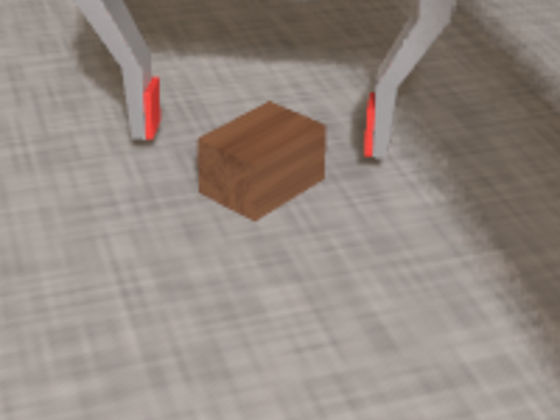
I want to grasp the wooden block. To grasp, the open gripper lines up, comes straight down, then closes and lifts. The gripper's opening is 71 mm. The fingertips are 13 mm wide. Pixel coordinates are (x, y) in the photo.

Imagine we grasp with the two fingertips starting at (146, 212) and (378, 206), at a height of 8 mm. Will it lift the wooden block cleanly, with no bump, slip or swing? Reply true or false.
false
